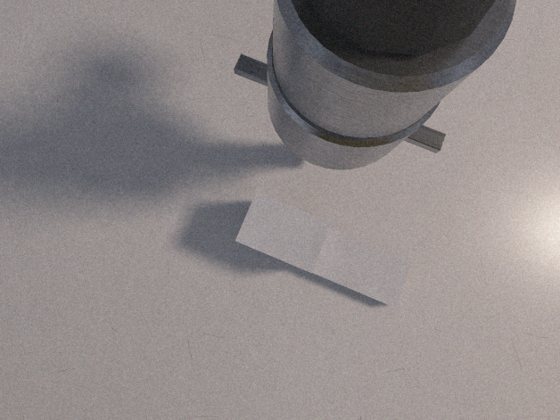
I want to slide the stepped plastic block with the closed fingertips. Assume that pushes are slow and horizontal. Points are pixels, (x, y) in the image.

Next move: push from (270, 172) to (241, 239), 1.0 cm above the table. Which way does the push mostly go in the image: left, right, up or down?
down

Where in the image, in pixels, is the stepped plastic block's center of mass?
(304, 242)

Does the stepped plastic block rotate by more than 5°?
Yes.
